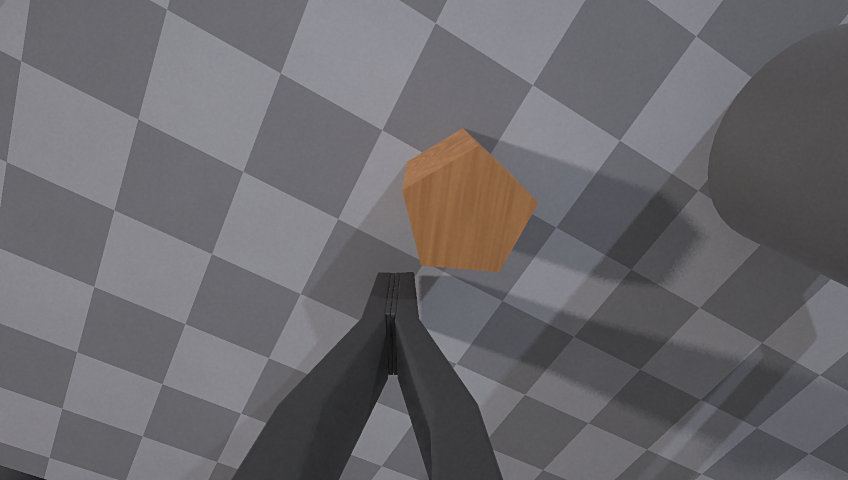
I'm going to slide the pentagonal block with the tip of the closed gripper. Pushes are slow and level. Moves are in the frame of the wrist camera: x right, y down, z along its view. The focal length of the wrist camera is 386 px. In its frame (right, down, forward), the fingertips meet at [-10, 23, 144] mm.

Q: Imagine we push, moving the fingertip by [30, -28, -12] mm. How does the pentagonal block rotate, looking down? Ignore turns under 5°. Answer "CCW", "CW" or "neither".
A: CCW
